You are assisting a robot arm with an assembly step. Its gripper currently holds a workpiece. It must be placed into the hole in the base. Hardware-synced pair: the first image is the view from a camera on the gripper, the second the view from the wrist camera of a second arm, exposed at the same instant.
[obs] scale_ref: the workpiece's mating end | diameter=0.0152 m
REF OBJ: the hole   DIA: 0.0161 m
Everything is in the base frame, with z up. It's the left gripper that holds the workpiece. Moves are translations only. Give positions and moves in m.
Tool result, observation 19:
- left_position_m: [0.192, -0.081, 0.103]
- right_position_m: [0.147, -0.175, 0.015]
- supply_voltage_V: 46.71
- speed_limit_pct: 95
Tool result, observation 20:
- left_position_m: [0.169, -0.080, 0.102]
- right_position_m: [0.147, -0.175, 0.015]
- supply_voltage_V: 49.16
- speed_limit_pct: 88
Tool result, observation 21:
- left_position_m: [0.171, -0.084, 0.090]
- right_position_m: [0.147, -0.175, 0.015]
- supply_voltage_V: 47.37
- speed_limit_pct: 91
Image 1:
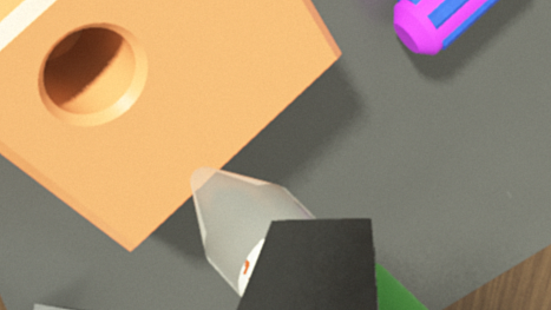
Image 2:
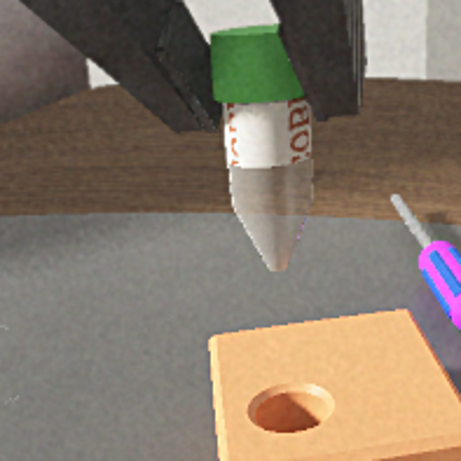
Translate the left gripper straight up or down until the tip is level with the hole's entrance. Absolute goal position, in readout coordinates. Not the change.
[0.171, -0.084, 0.058]

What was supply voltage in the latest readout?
47.37 V

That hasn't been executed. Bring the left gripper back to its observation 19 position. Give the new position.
[0.192, -0.081, 0.103]
